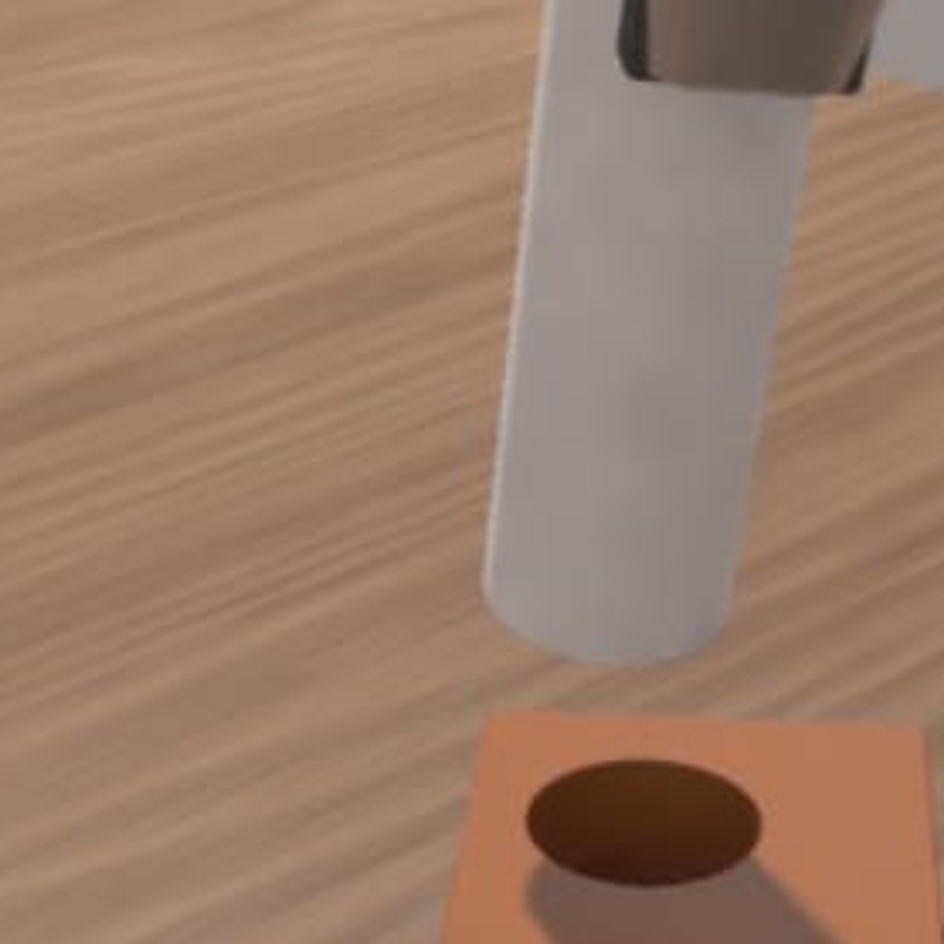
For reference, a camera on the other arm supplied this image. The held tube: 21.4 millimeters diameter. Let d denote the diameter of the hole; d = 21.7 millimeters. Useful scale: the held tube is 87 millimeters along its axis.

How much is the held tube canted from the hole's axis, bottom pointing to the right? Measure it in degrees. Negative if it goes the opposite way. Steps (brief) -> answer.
Bottom at [605, 590]
30 mm back along its center line: [648, 287]
If it were straight, that would be at [610, 265]
The difference has a component of 38.4 px to the right
At about 12.3 px/mm, that's 38.4 / 12.3 = 3.1 mm
Its back end leans asin(3.1 / 30) = 6° that way, so its bottom points to the left
So: -6
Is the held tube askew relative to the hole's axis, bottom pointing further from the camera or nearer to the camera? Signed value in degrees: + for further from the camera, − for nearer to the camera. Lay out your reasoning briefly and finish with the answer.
If it were straight, the held tube would be seen about 62° from end-on
It's seen about 56° from end-on
Its back end leans 62 - 56 = 6° nearer to the camera, so its bottom points further from the camera
So: 6
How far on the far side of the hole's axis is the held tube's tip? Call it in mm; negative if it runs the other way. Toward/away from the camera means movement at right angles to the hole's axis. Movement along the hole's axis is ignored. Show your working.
Bottom at [605, 590], hole at [643, 820]
Gap along the axis ≈ 23.8 mm
Pushed straight in, it lands at [602, 822]
Its miss has a component of 2.4 px nearer to the camera
Scale that way ≈ 5.92 px/mm
Offset = 2.4 / 5.92 = 0.4 mm
So: -0.4
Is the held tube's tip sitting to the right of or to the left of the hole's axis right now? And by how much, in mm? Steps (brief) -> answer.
Bottom at [605, 590], hole at [643, 820]
Gap along the axis ≈ 23.8 mm
Pushed straight in, it lands at [602, 822]
Its miss has a component of 41.6 px to the left
Scale that way ≈ 10.98 px/mm
Offset = 41.6 / 10.98 = 3.8 mm
So: 3.8 mm left
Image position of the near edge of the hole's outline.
[643, 887]
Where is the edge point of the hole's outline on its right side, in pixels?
[762, 823]
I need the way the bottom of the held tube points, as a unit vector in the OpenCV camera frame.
[-0.11, 0.82, 0.56]
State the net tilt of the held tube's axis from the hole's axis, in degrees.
9
